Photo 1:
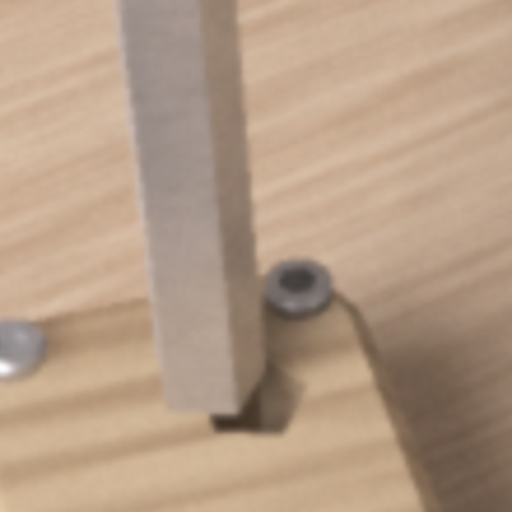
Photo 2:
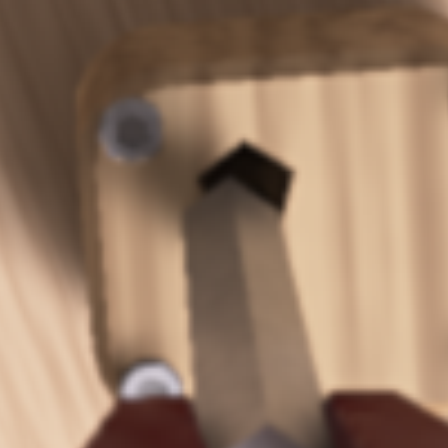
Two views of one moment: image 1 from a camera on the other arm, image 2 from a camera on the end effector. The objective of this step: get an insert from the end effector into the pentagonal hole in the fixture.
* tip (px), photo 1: (209, 379)
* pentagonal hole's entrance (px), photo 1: (252, 397)
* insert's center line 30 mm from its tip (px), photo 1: (180, 105)
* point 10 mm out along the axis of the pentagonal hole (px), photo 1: (246, 318)
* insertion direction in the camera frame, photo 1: [0.01, 0.60, 0.80]
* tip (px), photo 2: (229, 227)
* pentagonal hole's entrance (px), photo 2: (247, 190)
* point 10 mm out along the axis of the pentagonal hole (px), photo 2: (255, 214)
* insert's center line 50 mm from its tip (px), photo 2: (253, 388)
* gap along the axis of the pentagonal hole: 1.3 mm
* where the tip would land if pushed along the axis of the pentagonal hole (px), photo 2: (228, 224)
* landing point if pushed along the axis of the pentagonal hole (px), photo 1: (210, 389)
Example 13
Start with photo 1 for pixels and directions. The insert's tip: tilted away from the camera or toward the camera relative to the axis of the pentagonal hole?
toward
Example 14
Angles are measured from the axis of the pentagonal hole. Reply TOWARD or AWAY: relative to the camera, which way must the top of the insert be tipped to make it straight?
TOWARD
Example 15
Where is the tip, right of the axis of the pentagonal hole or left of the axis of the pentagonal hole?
left
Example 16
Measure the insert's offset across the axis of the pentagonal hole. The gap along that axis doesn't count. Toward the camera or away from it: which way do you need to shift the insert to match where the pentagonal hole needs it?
Toward
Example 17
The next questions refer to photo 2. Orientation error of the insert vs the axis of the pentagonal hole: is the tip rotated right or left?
right
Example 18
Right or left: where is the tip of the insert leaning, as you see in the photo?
right
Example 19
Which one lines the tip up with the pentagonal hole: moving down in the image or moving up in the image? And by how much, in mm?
up, 3.4 mm
